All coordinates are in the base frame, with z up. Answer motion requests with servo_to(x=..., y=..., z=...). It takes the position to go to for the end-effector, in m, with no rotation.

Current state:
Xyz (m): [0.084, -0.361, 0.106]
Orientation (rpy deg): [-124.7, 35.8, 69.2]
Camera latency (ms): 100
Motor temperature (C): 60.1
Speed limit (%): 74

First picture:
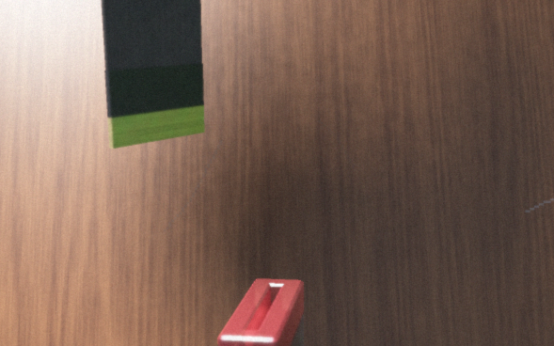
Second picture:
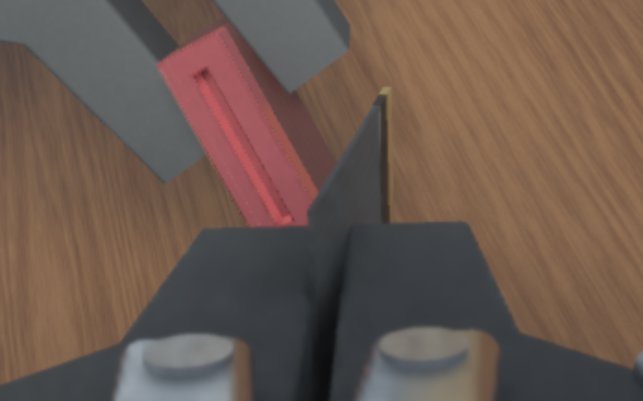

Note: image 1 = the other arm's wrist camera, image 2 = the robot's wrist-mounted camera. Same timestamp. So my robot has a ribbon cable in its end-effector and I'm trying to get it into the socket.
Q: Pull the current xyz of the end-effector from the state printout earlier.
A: [0.084, -0.361, 0.106]
